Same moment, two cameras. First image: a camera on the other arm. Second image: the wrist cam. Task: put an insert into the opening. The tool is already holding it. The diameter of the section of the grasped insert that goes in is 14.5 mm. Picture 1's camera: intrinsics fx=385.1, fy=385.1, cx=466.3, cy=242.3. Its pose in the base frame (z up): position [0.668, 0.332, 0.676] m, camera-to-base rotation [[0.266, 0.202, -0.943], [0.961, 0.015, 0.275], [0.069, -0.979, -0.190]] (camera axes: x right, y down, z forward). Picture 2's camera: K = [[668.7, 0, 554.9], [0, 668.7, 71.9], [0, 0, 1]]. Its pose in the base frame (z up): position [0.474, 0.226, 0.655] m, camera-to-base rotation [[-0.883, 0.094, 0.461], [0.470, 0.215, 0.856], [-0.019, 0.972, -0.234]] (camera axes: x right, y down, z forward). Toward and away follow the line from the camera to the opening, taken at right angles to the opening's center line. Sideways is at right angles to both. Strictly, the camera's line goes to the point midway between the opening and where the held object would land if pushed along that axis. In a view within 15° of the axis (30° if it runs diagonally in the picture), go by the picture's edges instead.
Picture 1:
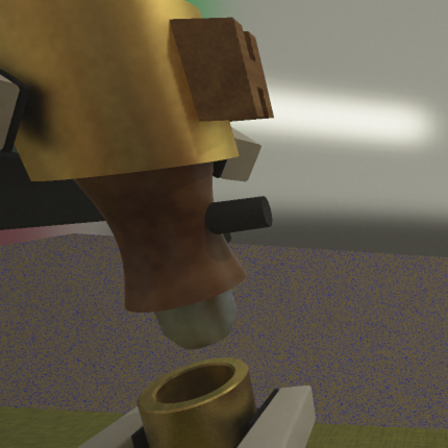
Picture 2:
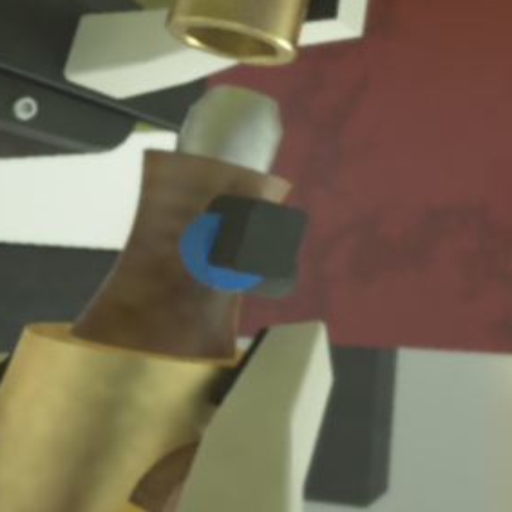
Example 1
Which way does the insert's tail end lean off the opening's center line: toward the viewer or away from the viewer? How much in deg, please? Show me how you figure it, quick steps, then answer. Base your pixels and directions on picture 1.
Tip at (207, 336)
50 mm back along its center line: (128, 110)
If it were straight, that would be at (155, 110)
The difference has a component of 0.8 px toward the viewer
At about 0.52 px/mm, that's 0.8 / 0.52 = 1.5 mm
Its tail end leans asin(1.5 / 50) = 2° that way, so its tip points away from the viewer
Final answer: Toward, 2°
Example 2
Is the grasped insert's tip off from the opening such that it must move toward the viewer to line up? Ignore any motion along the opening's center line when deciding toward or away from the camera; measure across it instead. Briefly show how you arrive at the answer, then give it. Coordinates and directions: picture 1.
Picture 1: tip at (207, 336), opening at (195, 381)
Picture 2: tip at (246, 96), opening at (231, 44)
Let g be the gap along the axis, d the offset away from picture 1's camera, and s the offset to the right in picture 1
s ≈ 3.9 mm
In picture 1 it looks 8.8 mm out along the axis: 0.9 g + 0.44 d - 0.01 s = 8.8
In picture 2 it looks 7.9 mm out along the axis: 0.96 g - 0.28 d + 0.05 s = 7.9
Solving: g = 8.7 mm, d = 2.3 mm
Final answer: Yes
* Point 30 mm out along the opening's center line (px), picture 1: (164, 254)
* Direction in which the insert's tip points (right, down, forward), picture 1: [0.09, 0.94, 0.32]
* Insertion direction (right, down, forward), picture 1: [0.04, 0.97, 0.24]
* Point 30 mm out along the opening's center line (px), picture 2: (183, 220)
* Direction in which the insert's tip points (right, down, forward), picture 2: [0.18, -0.92, 0.35]
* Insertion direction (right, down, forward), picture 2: [0.10, -0.94, 0.33]
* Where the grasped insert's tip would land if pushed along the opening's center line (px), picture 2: (259, 48)
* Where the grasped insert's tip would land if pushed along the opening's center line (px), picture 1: (214, 370)
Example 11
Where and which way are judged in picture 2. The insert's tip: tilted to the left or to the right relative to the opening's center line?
Right
